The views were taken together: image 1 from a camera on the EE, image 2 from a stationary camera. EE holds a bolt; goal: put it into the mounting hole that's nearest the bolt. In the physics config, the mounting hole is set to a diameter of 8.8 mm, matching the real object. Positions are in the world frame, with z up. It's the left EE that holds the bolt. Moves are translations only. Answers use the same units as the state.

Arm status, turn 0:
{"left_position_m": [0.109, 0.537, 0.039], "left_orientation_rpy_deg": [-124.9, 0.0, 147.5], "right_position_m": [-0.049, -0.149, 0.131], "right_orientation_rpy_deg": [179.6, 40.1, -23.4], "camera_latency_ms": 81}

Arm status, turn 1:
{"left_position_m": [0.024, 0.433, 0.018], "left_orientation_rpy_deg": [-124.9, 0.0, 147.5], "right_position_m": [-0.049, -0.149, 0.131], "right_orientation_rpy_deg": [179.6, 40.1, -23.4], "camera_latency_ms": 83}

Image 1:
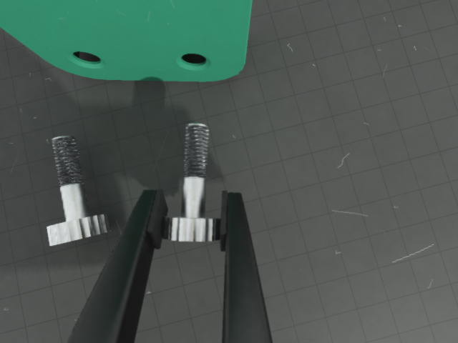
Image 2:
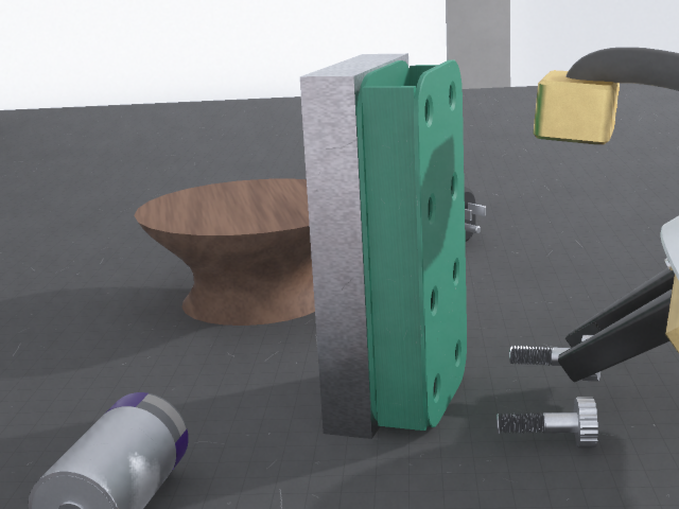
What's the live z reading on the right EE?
0.131 m

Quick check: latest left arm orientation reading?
[-124.9, 0.0, 147.5]

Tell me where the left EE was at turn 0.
[0.109, 0.537, 0.039]
